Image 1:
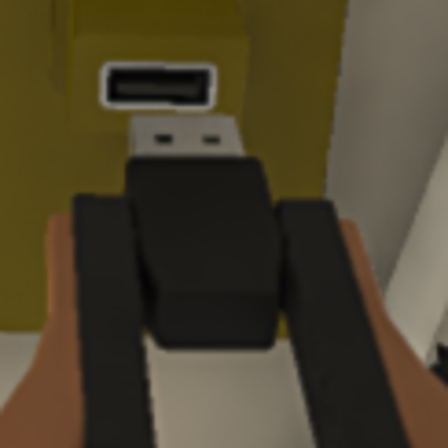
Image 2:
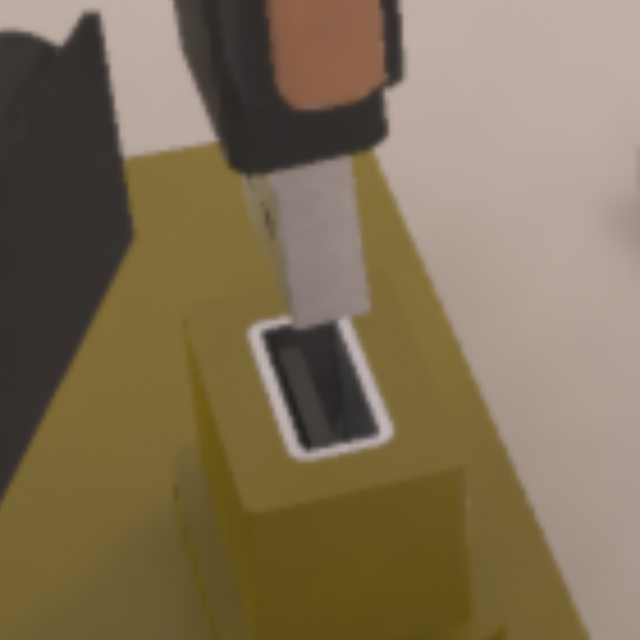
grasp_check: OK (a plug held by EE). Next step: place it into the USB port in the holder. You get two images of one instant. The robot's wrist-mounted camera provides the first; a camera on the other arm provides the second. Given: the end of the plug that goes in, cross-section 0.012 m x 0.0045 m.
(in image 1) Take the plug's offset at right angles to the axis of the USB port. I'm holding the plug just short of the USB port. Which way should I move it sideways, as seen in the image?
Left.

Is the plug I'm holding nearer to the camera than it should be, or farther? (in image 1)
It's farther than it should be.

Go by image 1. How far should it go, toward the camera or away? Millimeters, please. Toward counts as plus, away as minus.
+1 mm

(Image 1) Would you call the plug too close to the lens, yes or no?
No

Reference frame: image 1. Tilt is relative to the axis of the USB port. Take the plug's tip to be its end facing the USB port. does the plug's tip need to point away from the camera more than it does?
yes

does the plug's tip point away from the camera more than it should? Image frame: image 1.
no
